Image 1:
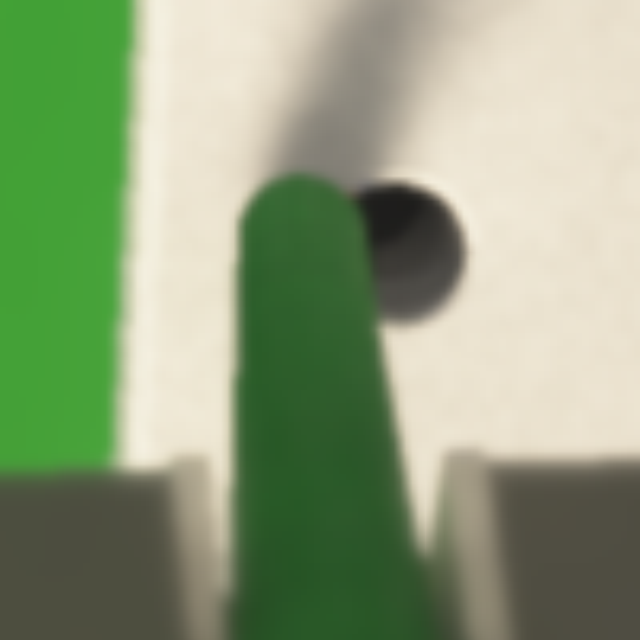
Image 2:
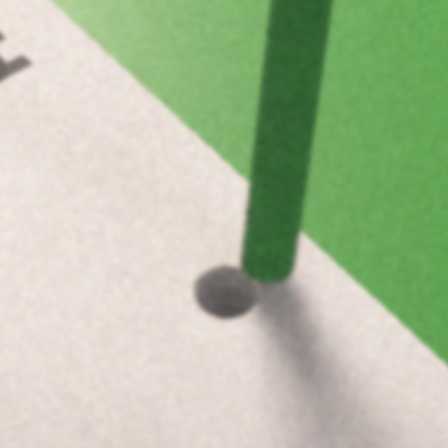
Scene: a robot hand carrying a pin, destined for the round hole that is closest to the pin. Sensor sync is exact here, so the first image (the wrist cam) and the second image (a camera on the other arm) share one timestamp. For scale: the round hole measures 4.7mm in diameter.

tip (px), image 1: (299, 236)
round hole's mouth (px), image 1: (398, 250)
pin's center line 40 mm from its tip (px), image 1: (324, 549)
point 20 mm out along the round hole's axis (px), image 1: (468, 376)
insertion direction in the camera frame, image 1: [0.05, -0.05, 1.00]
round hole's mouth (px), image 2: (226, 292)
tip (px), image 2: (267, 262)
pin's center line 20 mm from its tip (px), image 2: (293, 62)
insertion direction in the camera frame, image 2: [-0.06, 0.74, 0.67]
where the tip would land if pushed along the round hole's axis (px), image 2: (266, 275)
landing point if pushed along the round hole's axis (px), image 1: (296, 229)

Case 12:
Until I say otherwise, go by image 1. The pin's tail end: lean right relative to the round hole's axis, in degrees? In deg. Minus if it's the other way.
-3

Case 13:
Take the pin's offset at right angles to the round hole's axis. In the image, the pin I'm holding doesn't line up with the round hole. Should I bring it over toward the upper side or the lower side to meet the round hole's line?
lower
